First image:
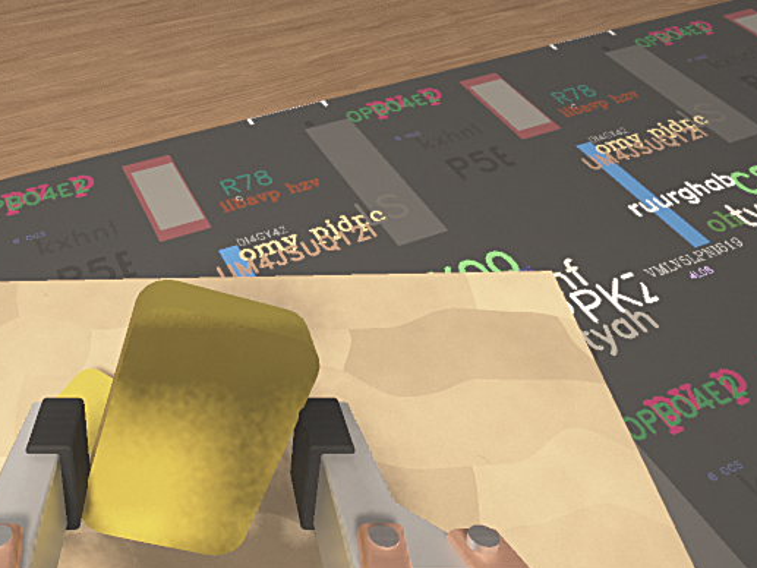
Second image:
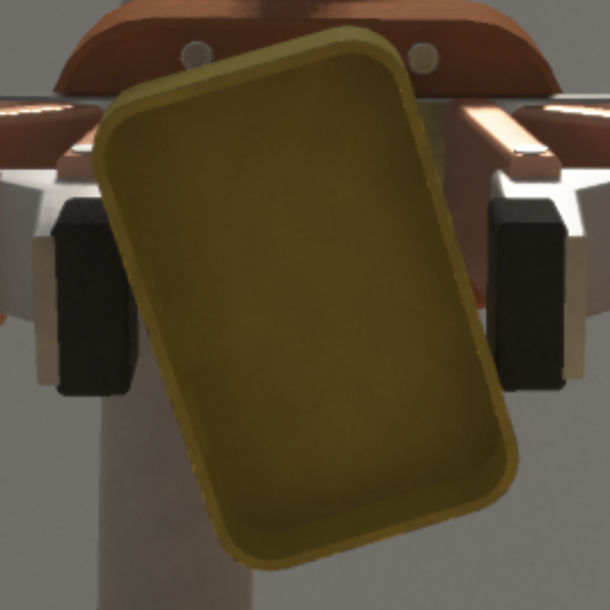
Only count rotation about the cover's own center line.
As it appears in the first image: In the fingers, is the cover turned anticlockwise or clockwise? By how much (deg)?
clockwise, 16.5°
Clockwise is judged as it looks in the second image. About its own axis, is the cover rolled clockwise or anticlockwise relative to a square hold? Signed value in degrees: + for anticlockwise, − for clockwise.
16.5
